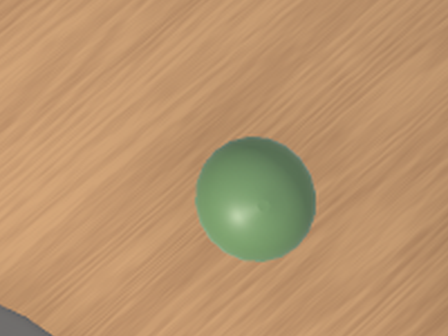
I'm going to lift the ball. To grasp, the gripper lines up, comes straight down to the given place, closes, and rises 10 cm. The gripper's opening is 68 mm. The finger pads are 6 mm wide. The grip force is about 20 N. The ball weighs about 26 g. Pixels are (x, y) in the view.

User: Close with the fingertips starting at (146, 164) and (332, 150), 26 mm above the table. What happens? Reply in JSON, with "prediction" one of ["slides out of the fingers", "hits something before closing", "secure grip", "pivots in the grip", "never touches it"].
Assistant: {"prediction": "slides out of the fingers"}
